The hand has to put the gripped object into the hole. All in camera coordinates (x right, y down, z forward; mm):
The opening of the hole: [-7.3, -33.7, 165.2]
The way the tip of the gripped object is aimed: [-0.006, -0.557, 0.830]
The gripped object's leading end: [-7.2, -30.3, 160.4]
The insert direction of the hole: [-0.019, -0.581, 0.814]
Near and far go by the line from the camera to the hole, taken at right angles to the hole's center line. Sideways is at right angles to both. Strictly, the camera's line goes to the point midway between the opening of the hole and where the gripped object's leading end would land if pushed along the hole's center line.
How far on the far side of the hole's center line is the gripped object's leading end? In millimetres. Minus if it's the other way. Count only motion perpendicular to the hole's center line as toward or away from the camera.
0.0
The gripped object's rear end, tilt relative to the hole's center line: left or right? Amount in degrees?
left, 0.9°
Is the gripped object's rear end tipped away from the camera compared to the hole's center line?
no
